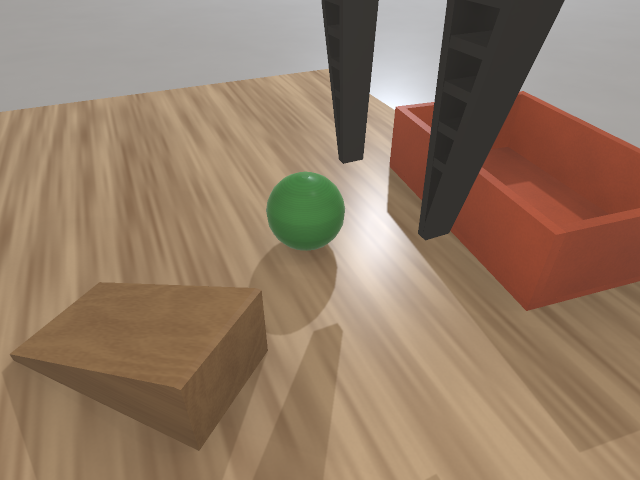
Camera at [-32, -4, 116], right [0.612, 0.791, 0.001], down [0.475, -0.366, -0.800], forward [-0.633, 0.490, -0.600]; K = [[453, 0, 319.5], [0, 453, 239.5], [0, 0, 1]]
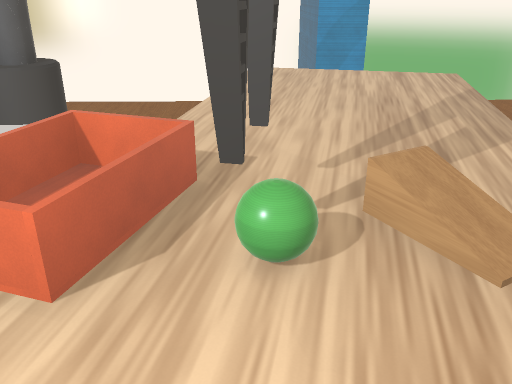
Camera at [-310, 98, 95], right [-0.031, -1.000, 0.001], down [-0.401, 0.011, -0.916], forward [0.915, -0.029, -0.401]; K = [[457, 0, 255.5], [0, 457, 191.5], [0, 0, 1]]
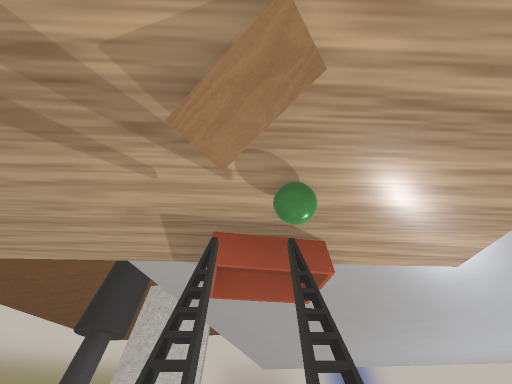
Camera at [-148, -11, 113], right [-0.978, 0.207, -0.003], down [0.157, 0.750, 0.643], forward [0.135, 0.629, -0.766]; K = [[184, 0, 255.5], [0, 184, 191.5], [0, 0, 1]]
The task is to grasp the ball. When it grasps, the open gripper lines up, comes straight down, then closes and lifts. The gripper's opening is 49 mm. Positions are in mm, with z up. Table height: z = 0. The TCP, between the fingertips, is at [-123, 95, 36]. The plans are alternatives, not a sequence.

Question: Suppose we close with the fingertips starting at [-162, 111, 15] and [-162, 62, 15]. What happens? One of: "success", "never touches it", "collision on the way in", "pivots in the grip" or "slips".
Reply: success

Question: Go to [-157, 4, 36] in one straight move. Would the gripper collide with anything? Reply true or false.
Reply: false

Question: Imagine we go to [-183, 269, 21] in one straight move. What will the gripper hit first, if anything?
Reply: The tray

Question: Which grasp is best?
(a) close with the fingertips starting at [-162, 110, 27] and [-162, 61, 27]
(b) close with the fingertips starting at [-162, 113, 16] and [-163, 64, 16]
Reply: (b)

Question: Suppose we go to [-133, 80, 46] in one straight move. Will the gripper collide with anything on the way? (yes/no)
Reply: no

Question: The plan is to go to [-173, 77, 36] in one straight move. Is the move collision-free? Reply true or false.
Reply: true
